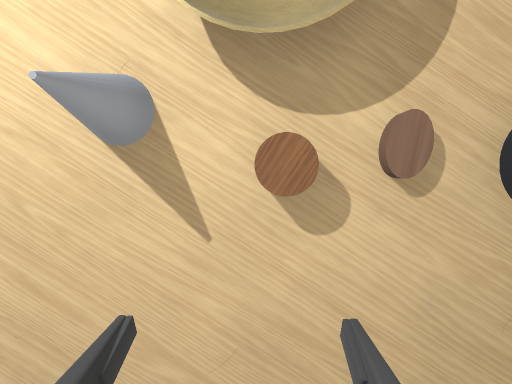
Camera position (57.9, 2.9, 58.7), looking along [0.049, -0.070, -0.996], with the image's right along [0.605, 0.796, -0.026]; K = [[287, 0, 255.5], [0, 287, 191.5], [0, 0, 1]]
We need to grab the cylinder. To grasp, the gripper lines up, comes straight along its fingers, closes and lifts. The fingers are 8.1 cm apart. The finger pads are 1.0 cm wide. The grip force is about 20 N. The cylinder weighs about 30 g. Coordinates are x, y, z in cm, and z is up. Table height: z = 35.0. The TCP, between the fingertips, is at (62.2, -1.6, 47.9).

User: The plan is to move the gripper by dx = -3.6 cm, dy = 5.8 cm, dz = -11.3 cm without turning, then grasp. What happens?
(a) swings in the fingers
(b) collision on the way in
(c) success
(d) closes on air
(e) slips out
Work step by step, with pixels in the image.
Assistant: Open fingertips: (229, 164) and (334, 165)
Their height above the table: 1.6 cm
Way in: clear.
The fingers overlap it by 1.7 cm from their tips.
Width at the pads: 4.5 cm
Once gripped, the pads press on it head-on.
Weight: about 30 g
Center of mass: (285, 164)
The pads can hold that.
Answer: c
